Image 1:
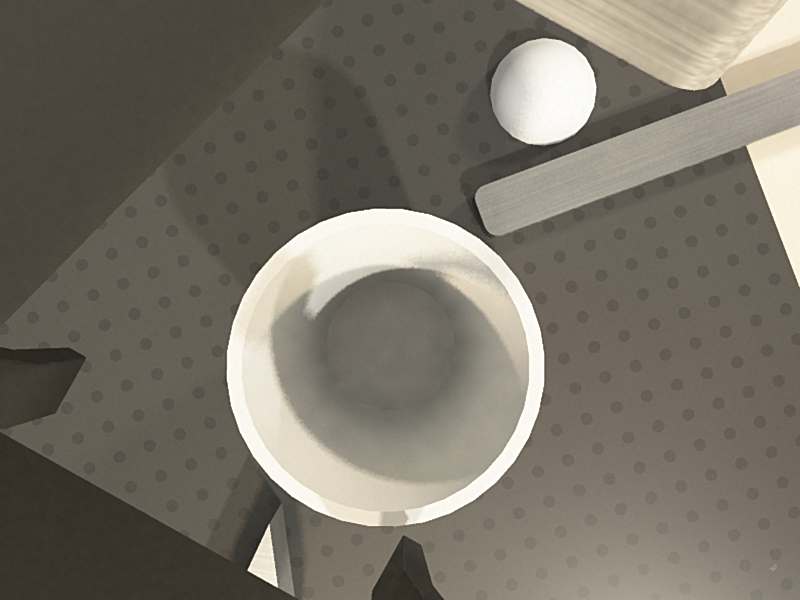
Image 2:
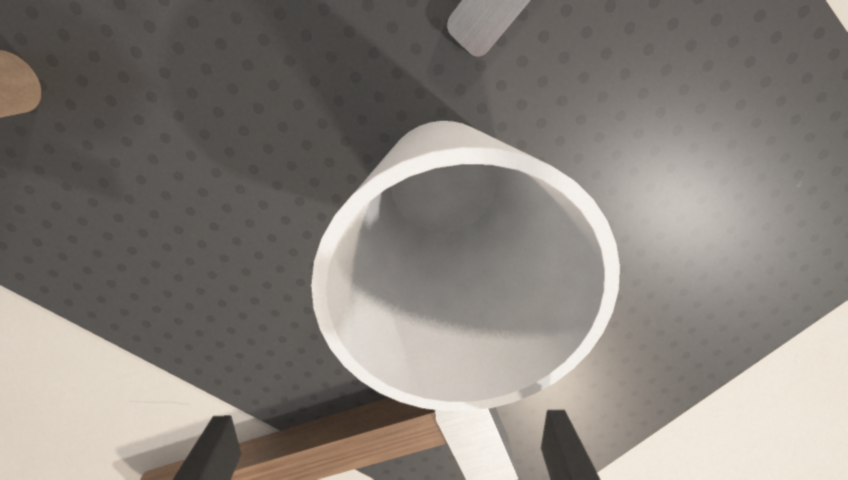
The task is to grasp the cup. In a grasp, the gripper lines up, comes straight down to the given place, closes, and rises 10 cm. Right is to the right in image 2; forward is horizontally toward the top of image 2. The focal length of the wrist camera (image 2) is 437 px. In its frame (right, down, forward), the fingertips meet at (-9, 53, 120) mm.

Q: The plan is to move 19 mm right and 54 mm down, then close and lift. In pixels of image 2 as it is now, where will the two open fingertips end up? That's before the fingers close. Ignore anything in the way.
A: (339, 318) and (555, 315)

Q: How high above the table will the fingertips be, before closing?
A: 48 mm

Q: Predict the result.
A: It slips out as the fingers close.

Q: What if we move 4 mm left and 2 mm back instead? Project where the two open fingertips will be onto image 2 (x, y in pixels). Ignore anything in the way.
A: (223, 440) and (527, 435)

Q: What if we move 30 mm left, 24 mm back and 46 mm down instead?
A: (212, 382) and (428, 378)
